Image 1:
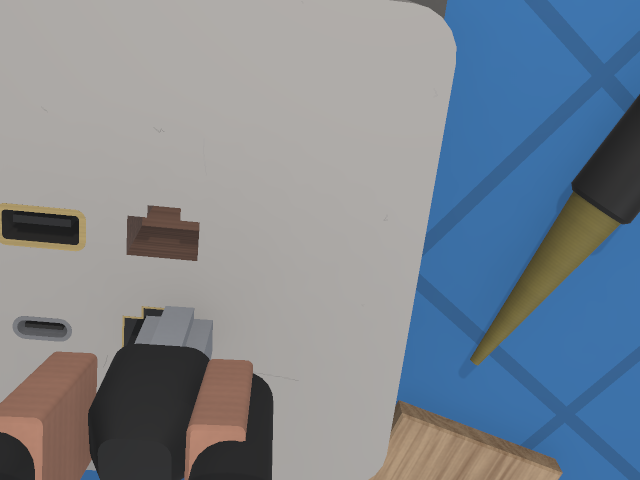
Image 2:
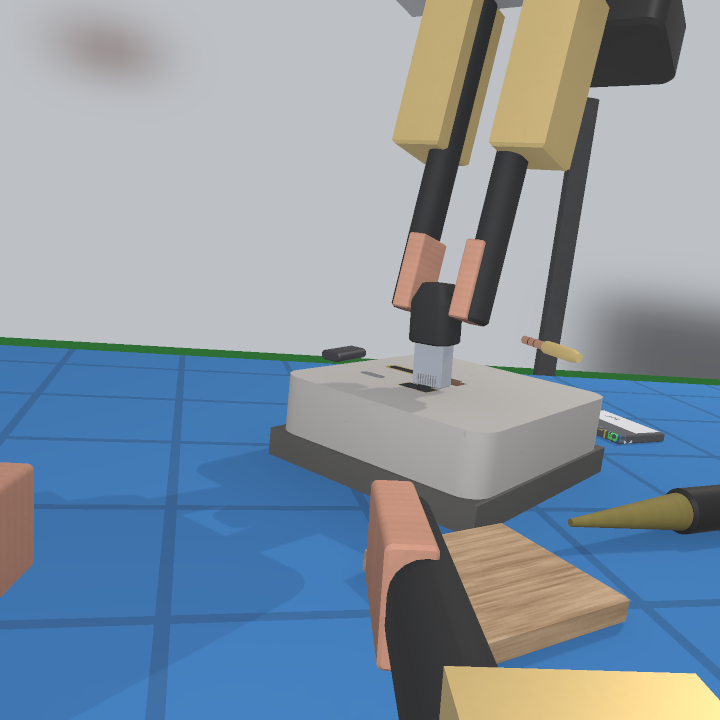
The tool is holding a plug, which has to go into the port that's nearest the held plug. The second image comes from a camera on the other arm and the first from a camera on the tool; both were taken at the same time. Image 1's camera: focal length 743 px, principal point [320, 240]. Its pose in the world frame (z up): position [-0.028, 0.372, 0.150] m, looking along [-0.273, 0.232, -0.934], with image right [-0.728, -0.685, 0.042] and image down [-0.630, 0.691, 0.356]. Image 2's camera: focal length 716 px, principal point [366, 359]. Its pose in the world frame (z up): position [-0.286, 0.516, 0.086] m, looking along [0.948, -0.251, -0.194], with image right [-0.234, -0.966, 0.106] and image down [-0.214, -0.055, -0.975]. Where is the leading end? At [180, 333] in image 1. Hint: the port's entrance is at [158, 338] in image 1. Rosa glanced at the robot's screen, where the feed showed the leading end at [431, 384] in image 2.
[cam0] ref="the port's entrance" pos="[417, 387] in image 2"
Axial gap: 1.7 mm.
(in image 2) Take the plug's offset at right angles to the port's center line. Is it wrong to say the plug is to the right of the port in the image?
No

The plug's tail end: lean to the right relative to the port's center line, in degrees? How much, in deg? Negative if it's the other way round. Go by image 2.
-3.1

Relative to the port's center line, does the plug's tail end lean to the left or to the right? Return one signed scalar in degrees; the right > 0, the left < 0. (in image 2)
-3.1

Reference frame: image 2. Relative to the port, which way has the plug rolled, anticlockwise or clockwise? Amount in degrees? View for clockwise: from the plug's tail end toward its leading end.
Anticlockwise, 2.3°

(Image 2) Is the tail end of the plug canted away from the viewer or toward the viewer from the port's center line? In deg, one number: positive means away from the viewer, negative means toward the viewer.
-0.9
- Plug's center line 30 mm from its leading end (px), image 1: [143, 441]
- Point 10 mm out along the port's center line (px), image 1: [148, 366]
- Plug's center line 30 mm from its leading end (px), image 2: [437, 298]
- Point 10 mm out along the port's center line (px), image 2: [421, 359]
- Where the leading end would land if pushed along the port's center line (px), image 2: [430, 389]
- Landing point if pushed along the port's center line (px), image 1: [181, 329]
